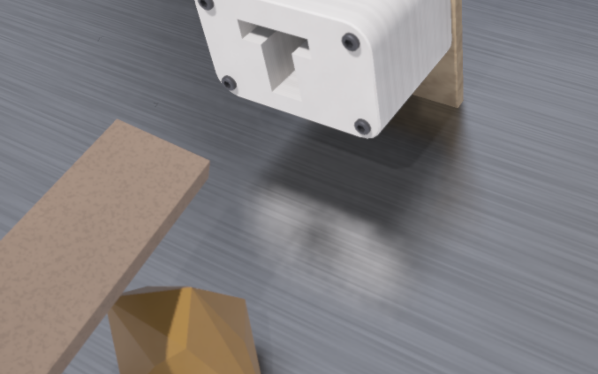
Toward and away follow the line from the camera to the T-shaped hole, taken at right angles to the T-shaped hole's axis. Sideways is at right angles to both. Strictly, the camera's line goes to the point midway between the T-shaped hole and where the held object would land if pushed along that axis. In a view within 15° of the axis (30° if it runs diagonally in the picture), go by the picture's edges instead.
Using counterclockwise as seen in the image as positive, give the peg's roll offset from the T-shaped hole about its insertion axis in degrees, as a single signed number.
-19
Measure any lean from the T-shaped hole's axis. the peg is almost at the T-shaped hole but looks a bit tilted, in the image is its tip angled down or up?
its tip is angled up.
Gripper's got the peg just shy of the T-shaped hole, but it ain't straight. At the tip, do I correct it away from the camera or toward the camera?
Toward
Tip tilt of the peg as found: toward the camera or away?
As found, the tip is tilted 7° away from the camera.
